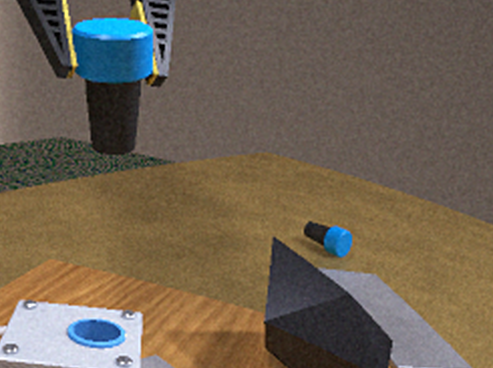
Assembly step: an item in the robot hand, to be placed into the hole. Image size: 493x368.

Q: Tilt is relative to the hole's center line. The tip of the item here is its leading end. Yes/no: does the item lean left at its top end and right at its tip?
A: yes
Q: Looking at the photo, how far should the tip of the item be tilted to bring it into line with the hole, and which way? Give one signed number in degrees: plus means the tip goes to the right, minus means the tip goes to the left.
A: -3°
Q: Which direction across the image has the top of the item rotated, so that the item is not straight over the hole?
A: Left
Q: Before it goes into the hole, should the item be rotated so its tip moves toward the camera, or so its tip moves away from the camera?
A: It should be rotated so its tip moves toward the camera.
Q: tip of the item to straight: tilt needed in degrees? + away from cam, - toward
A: -15°
